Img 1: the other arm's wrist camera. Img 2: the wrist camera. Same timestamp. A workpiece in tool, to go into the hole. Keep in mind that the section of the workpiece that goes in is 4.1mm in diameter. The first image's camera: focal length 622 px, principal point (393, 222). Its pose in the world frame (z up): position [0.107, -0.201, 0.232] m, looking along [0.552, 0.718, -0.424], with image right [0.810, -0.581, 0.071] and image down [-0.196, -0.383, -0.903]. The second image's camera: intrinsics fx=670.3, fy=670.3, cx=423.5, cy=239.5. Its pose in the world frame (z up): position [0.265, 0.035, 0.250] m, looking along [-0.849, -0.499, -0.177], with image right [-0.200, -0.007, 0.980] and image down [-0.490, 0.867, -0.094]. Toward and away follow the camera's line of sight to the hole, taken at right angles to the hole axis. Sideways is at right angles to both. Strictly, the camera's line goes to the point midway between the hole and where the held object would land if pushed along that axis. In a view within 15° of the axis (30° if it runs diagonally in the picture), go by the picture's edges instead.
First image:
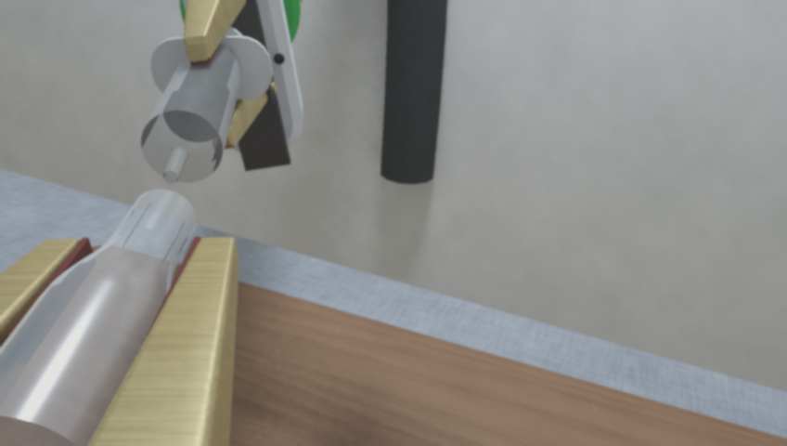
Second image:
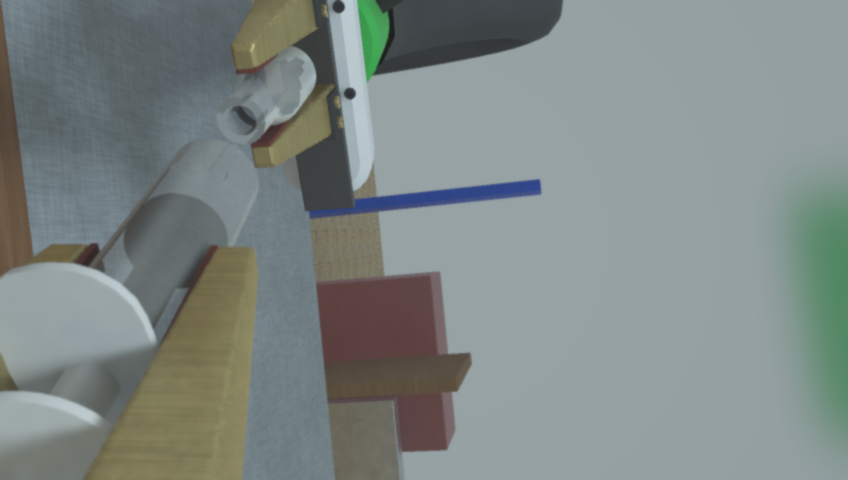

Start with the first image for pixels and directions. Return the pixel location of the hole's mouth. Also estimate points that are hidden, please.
(165, 216)

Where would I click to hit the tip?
(170, 177)

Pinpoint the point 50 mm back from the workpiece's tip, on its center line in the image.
(200, 100)

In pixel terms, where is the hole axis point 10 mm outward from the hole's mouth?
(179, 193)

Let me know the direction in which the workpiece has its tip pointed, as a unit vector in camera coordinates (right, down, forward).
[0.13, 0.51, -0.85]

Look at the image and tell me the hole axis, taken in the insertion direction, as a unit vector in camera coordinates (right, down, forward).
[0.01, 0.52, -0.85]

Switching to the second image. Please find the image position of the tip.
(232, 149)

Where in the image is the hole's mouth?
(241, 120)

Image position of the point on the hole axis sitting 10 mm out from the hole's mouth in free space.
(230, 131)

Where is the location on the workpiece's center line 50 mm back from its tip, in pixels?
(164, 262)

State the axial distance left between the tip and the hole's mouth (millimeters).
15.2 mm

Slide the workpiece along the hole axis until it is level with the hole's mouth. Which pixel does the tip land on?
(248, 132)

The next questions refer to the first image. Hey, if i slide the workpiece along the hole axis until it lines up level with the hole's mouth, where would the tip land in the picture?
(149, 211)

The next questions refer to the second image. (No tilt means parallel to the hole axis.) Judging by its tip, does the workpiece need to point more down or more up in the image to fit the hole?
down

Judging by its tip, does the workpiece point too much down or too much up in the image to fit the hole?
up

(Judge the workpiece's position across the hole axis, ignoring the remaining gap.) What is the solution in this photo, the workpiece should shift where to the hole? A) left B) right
A

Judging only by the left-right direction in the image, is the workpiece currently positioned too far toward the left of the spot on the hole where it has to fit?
No

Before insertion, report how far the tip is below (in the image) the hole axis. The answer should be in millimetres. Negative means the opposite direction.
3.0

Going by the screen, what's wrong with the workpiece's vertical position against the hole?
It's low
